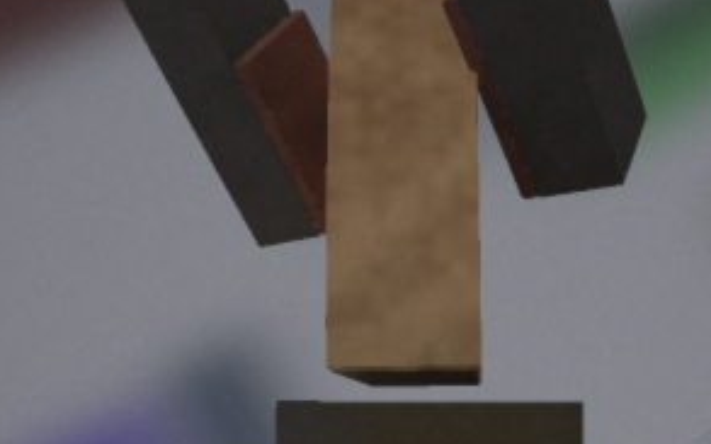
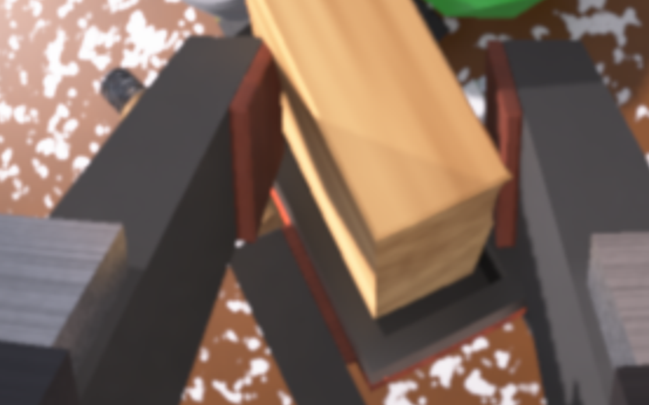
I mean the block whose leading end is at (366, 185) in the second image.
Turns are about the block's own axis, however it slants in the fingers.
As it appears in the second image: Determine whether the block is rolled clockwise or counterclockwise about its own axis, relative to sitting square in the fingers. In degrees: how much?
27.0° counterclockwise
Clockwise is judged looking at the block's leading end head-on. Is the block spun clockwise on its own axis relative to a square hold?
Yes
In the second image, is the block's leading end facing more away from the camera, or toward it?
Away
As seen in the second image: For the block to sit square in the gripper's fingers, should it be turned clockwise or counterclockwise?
Clockwise
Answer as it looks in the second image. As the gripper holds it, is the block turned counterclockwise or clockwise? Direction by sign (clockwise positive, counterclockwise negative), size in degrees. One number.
-27.0
